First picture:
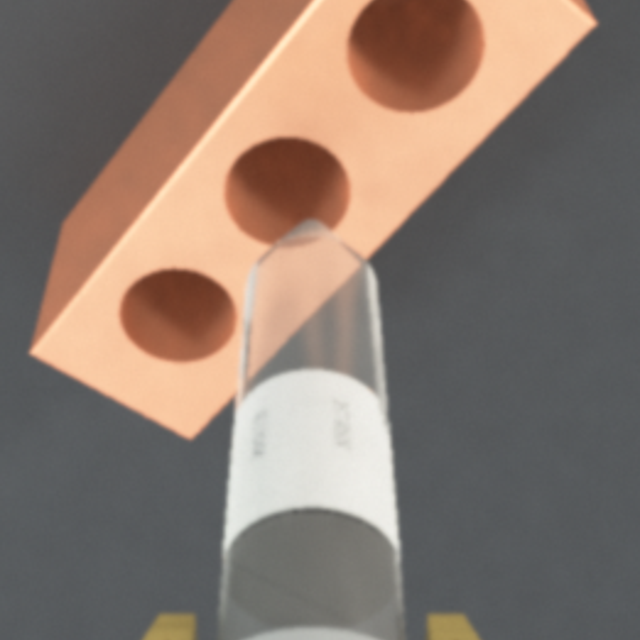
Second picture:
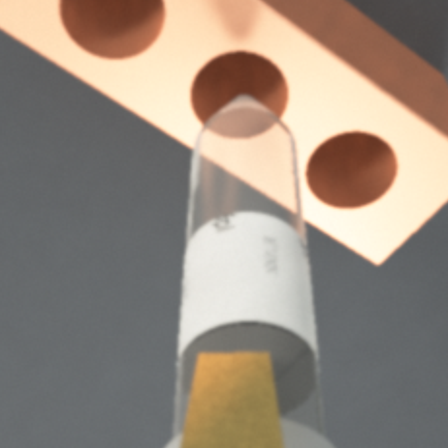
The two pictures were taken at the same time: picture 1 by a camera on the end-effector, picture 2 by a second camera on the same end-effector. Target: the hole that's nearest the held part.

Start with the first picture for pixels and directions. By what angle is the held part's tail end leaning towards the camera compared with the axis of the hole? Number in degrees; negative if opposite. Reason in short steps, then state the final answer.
If it were straight, the held part would be seen about 32° from end-on
It's seen about 30° from end-on
Its tail end leans 32 - 30 = 2° nearer to the camera, so its tip points further from the camera
So: 2
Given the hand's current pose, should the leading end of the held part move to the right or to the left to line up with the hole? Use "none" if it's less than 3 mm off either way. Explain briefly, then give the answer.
Tip at [311, 233], hole at [287, 194]
Gap along the axis ≈ 11.5 mm
Pushed straight in, it lands at [309, 197]
Its miss has a component of 22.0 px to the right
Scale that way ≈ 5.83 px/mm
Offset = 22.0 / 5.83 = 3.8 mm
So: Left
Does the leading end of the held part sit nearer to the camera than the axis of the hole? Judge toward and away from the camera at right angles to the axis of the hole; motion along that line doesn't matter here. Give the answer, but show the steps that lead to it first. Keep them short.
The first picture: tip at [311, 233], hole at [287, 194]
The second picture: tip at [244, 105], hole at [239, 96]
Let g be the gap along the axis, d the offset away from the first picture's camera, and s the offset to the right in the first picture
s ≈ 3.8 mm
In the first picture it looks 6.4 mm out along the axis: 0.5 g + 0.86 d - 0.02 s = 6.4
In the second picture it looks 0.9 mm across the axis (right is positive): 1.0 d + 0.02 s = 0.9
Solving: g = 11.5 mm, d = 0.8 mm
So: No
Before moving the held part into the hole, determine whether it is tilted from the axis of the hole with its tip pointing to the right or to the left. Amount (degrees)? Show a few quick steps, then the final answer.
Tip at [311, 233]
50 mm back along its center line: [311, 427]
If it were straight, that would be at [322, 437]
The difference has a component of 10.6 px to the left
At about 7.64 px/mm, that's 10.6 / 7.64 = 1.4 mm
Its tail end leans asin(1.4 / 50) = 2° that way, so its tip points to the right
So: 2° right
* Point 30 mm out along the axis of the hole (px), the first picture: [289, 295]
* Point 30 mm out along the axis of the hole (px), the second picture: [244, 169]
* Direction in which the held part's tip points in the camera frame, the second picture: [0.00, -0.62, 0.78]
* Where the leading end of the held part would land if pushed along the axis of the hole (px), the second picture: [242, 80]
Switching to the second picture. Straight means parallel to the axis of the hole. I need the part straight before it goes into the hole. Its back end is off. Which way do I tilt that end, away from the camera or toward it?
Toward the camera.
